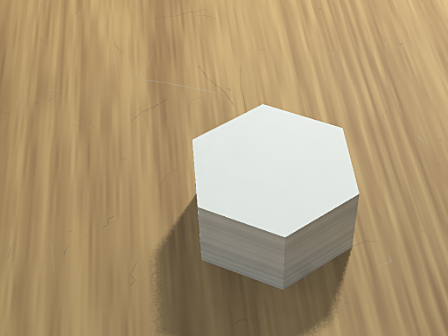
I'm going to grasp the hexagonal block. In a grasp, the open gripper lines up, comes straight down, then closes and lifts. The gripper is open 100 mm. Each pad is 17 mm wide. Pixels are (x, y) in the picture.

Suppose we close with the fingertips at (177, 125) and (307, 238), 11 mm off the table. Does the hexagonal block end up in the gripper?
No.
